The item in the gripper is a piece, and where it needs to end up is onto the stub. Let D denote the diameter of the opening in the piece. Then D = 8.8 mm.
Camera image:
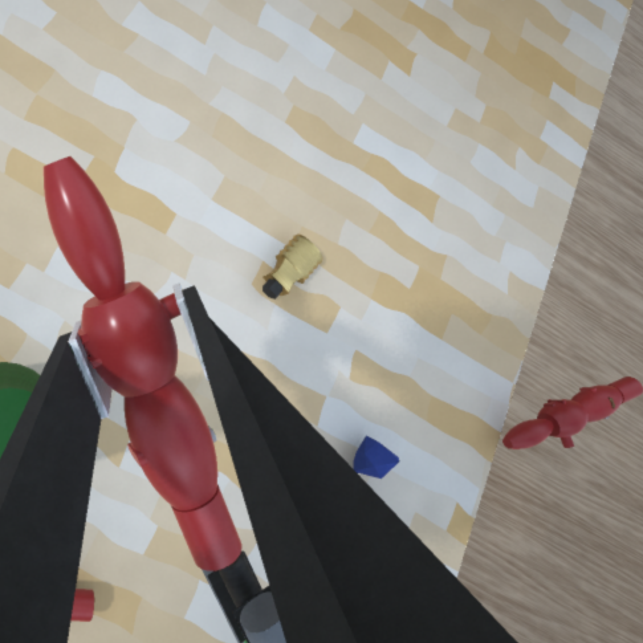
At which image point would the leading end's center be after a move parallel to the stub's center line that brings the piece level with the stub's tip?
(232, 582)
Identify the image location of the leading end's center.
(218, 552)
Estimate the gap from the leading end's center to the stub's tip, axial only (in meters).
0.010 m
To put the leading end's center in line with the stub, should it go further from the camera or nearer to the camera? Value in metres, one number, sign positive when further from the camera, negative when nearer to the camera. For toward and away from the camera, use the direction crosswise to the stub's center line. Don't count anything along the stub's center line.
0.009
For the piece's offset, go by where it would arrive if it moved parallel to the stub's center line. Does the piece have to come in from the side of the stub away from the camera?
No
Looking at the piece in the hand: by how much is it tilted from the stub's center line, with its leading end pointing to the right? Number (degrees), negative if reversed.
-3
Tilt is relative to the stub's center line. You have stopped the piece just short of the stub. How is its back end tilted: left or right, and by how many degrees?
Right, 3°
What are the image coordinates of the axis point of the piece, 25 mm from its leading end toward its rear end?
(183, 468)
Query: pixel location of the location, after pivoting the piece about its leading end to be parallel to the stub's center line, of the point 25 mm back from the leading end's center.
(179, 473)
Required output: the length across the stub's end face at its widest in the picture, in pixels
25 px
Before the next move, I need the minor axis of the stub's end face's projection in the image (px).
18 px
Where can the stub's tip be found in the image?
(228, 557)
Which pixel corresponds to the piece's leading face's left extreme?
(195, 563)
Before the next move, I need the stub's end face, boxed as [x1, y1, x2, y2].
[216, 547, 240, 567]
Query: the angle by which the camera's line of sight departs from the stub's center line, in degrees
49°
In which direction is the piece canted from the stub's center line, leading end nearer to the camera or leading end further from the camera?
Nearer
